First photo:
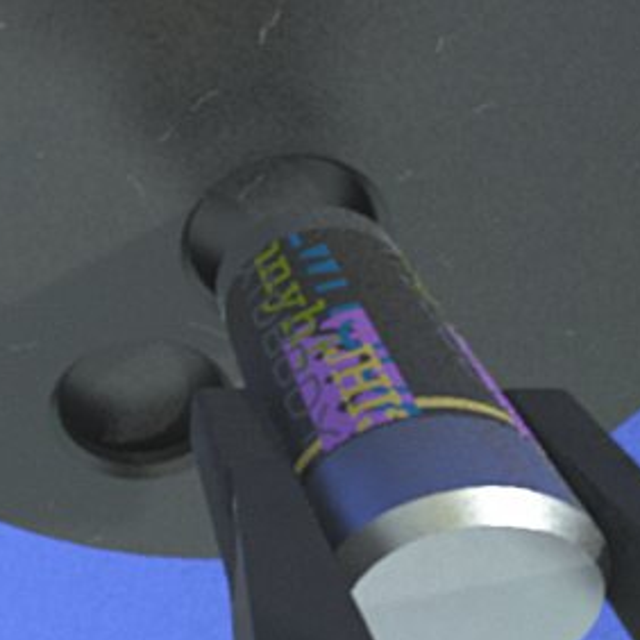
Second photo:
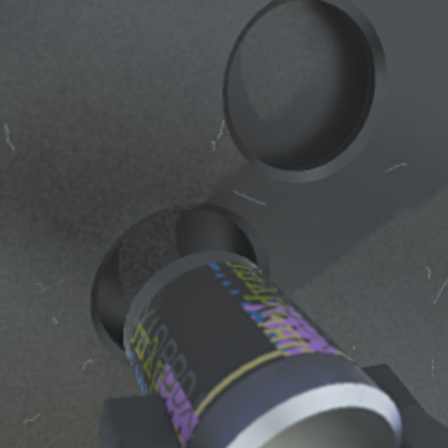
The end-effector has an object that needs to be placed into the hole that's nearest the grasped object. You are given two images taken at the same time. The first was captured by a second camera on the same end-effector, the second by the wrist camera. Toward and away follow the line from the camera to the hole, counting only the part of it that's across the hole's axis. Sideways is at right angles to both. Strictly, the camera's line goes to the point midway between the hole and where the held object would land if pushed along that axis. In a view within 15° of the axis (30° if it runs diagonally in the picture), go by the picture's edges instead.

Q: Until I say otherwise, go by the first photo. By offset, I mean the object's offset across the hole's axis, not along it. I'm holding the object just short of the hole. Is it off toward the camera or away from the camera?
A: It's off toward the camera.
